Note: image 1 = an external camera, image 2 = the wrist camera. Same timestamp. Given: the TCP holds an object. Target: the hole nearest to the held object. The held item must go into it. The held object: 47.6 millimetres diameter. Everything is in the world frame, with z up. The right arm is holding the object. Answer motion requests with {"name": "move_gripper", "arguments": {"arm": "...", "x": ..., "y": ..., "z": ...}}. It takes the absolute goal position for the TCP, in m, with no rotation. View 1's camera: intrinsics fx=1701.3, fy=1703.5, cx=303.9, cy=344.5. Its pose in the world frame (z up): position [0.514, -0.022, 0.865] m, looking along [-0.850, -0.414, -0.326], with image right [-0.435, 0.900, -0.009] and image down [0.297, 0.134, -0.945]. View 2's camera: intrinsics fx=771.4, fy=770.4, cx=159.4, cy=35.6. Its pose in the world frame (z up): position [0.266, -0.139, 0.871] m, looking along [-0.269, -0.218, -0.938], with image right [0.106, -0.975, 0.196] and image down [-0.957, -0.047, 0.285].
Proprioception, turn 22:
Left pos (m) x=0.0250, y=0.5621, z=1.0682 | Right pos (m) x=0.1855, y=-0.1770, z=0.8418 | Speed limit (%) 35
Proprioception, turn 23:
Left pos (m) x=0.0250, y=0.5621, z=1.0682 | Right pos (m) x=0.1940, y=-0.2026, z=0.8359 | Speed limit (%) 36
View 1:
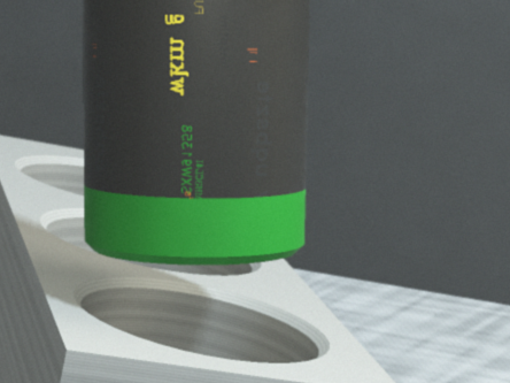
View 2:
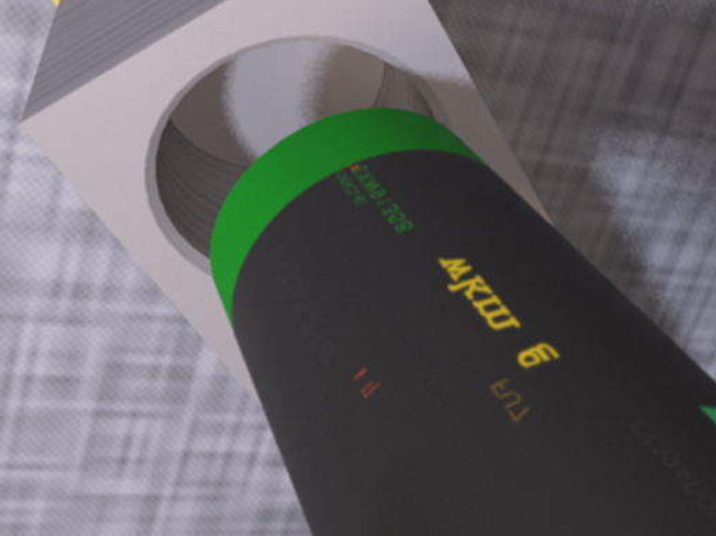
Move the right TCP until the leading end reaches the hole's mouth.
{"name": "move_gripper", "arguments": {"arm": "right", "x": 0.1958, "y": -0.2001, "z": 0.8212}}
